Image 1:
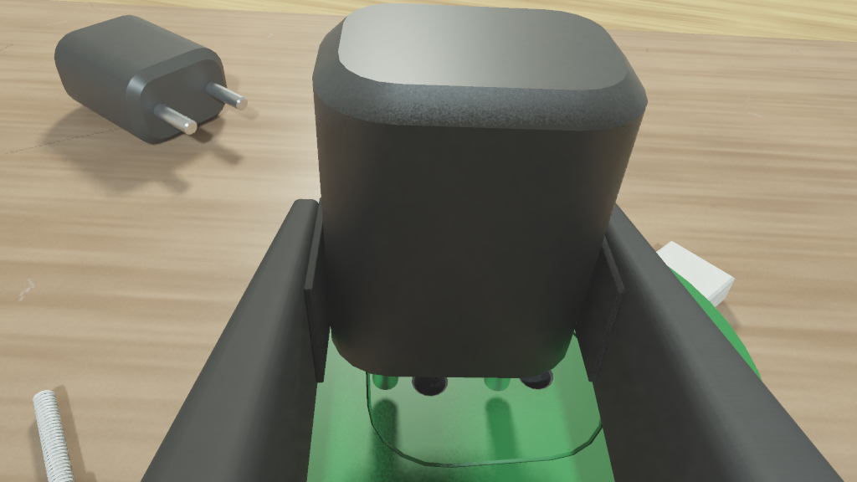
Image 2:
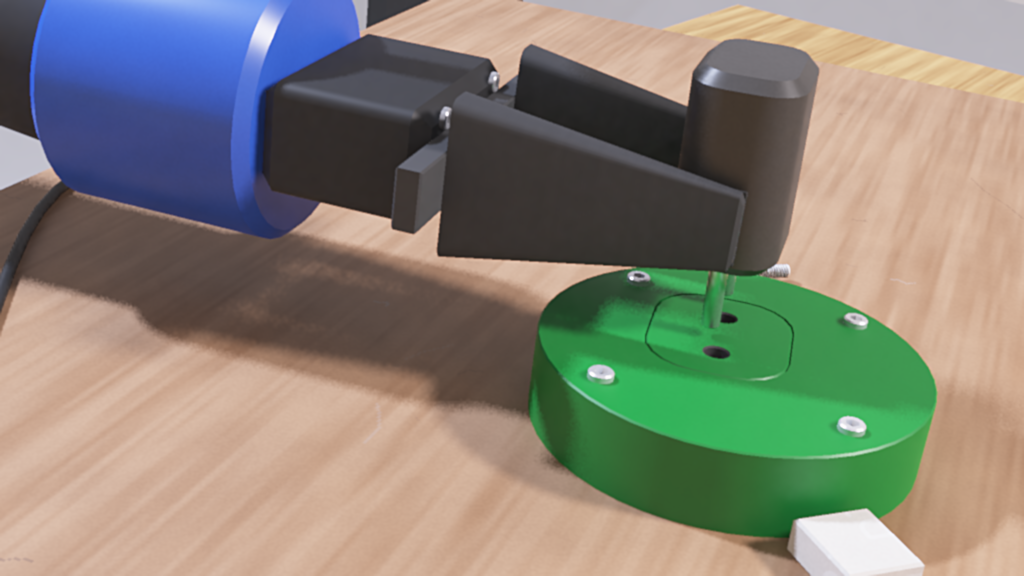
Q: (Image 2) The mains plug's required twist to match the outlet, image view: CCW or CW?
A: CCW

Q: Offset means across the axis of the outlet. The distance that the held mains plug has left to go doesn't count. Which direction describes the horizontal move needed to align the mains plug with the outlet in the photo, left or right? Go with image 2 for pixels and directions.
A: Right

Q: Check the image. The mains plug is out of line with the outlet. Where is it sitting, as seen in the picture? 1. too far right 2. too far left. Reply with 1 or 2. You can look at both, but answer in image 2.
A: 2

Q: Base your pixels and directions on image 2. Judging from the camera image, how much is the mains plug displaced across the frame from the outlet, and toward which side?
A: 2 mm toward the left

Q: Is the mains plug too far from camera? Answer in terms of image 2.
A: Yes

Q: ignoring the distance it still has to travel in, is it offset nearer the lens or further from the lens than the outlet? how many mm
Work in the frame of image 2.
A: further from the lens, 8 mm

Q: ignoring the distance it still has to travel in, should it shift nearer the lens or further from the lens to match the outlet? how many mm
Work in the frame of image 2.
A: nearer the lens, 8 mm
